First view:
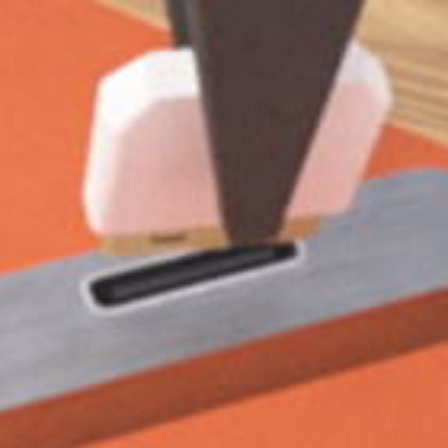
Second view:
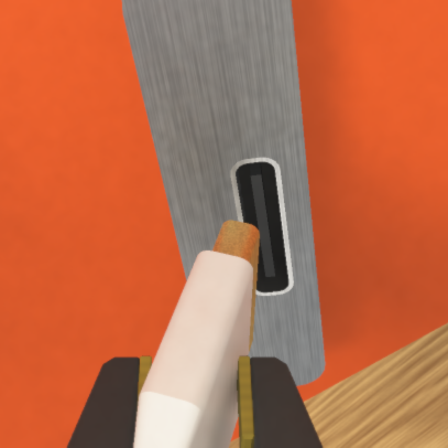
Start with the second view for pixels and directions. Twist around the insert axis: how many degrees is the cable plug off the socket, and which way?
9.1°, clockwise
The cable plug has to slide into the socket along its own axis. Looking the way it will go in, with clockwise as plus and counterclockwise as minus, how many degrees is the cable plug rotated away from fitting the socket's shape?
+9.1°
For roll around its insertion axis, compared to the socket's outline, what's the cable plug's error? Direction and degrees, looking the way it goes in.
Clockwise 9.1°
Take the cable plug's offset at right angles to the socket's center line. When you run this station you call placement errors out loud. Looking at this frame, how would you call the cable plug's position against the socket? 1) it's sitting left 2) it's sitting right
1
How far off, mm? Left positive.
5 mm
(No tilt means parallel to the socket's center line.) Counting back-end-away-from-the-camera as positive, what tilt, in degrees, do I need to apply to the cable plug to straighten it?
-2.0 degrees
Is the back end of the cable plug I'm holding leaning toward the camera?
No.
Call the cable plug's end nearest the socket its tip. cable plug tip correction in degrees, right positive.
-17.8
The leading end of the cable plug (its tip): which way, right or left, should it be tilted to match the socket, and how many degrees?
Left, 17.8°
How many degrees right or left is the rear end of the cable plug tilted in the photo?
17.8° left.
